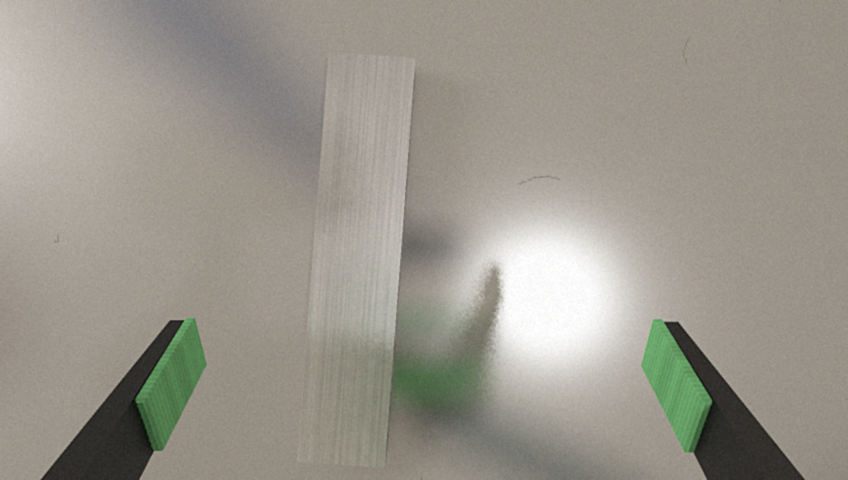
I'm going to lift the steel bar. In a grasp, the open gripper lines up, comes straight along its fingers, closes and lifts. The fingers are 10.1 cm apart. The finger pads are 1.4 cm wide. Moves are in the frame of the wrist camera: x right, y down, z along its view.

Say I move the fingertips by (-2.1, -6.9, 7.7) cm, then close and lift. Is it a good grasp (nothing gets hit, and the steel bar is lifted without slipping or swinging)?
No.

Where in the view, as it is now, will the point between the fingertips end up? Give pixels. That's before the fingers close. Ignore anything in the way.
(366, 115)

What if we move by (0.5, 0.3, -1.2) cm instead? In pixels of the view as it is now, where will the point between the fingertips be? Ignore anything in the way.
(447, 367)

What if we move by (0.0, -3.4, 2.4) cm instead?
(423, 201)

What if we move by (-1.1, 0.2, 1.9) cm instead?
(381, 334)

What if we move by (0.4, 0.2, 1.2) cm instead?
(438, 341)
